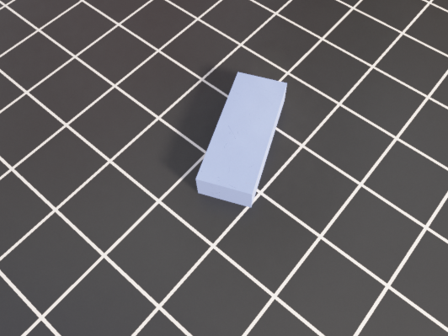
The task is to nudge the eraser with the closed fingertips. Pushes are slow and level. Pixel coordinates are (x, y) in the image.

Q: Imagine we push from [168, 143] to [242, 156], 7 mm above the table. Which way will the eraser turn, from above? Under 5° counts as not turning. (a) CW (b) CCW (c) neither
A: b
